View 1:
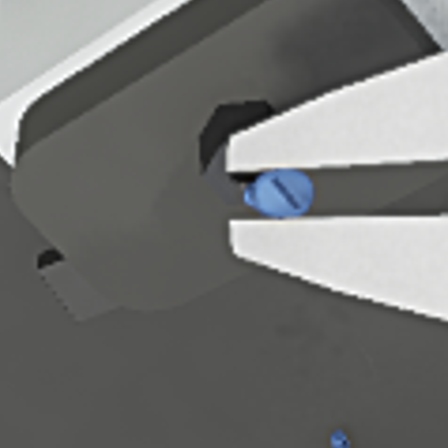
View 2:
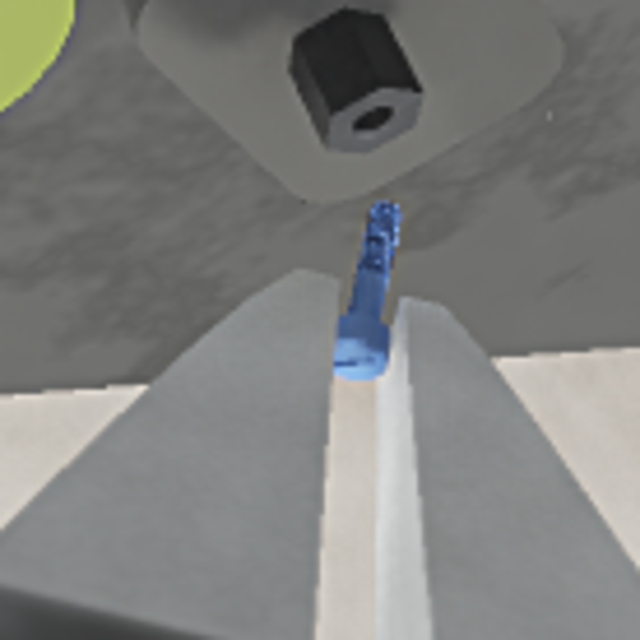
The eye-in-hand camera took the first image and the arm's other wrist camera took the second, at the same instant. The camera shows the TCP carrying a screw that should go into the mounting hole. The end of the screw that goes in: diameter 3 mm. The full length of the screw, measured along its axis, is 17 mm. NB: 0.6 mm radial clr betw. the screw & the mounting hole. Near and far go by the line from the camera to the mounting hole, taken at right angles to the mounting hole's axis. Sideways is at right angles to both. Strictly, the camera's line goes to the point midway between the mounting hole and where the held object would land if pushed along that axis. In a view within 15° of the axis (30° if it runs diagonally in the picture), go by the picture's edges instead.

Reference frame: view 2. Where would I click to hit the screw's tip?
[385, 211]
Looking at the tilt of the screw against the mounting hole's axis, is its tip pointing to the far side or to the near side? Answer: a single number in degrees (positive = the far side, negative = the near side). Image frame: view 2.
21
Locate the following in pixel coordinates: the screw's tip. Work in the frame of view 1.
[256, 194]
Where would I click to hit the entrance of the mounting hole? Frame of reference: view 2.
[374, 121]
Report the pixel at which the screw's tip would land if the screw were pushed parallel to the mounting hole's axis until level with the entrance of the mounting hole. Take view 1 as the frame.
[250, 152]
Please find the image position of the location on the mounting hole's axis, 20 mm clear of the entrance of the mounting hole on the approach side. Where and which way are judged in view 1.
[261, 263]
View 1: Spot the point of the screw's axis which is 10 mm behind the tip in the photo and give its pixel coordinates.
[272, 194]
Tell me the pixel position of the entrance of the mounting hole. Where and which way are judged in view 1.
[249, 172]
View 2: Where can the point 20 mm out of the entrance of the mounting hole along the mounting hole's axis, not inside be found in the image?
[458, 294]
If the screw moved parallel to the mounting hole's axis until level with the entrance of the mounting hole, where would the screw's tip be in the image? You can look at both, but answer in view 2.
[345, 127]
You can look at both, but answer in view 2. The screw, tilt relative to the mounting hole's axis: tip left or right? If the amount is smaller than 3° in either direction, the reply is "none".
Right
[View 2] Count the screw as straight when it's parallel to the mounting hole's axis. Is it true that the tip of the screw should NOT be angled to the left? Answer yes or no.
no
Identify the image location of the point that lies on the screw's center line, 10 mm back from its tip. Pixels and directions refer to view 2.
[368, 295]
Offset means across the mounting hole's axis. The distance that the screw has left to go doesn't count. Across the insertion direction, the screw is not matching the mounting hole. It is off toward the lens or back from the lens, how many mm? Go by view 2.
Toward the lens, 1 mm.
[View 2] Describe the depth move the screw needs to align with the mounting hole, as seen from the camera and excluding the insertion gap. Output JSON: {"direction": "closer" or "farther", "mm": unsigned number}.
{"direction": "farther", "mm": 1}
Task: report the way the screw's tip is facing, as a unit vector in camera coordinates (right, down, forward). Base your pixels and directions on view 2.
[0.15, -0.68, 0.72]
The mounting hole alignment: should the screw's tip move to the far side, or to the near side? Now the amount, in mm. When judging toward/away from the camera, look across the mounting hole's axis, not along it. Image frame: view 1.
3 mm to the far side
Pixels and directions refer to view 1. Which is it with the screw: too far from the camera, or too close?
Too close to the camera, 3 mm.
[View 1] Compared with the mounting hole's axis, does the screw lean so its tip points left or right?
Left
